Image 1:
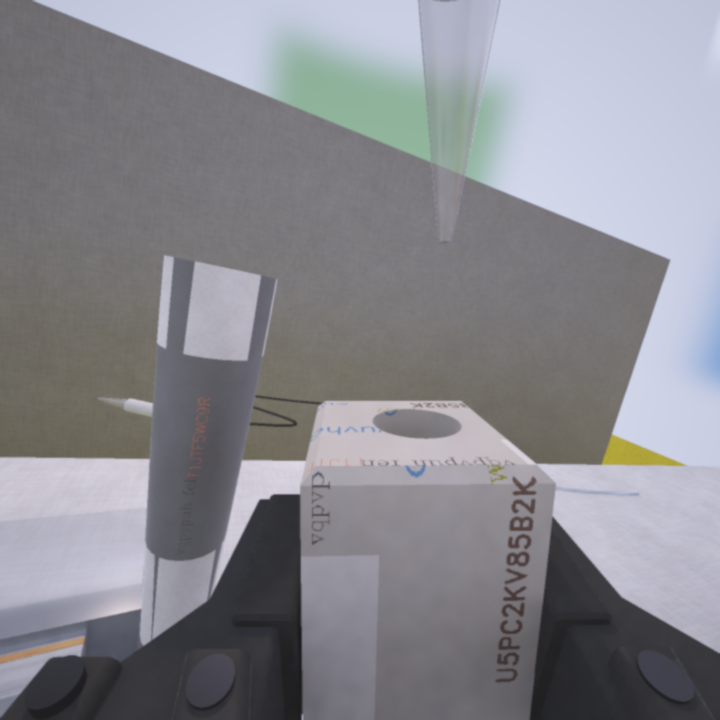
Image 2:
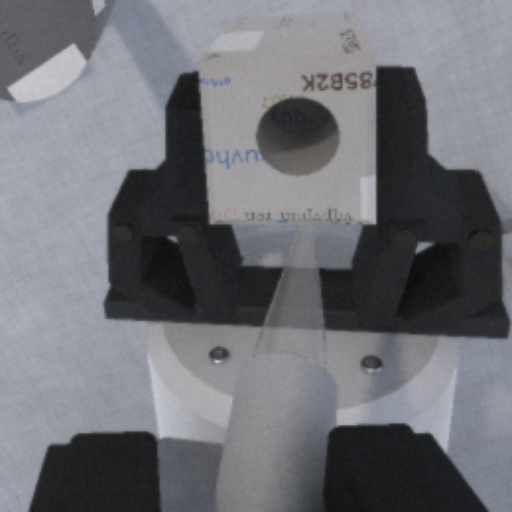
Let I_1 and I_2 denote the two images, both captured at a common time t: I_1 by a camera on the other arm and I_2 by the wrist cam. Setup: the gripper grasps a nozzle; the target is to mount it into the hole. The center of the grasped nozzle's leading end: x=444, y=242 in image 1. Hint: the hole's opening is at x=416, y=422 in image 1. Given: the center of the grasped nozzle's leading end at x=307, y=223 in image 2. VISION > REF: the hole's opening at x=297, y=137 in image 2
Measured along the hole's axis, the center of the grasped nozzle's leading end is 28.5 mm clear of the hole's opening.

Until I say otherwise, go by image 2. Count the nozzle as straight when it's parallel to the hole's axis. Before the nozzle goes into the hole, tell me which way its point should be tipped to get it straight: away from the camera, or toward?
Away
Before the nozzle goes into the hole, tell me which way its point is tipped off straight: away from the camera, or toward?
Toward
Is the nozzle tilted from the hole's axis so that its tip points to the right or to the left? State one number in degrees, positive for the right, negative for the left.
3
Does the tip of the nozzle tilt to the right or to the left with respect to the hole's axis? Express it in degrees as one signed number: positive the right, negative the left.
3
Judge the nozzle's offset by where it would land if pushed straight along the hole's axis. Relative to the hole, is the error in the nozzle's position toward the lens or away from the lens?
Away from the lens
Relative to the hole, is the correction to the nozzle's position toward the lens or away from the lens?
Toward the lens
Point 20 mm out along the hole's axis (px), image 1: x=421, y=302
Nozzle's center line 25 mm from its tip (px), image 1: x=458, y=7
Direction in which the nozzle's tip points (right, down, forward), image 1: [0.05, 0.88, 0.46]
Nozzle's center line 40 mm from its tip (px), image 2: x=274, y=485
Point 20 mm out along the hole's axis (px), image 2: x=294, y=173
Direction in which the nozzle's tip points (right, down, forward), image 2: [0.25, -0.59, 0.77]
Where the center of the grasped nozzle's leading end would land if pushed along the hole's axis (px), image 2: x=309, y=161
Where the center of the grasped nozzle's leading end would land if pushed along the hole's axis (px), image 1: x=434, y=432
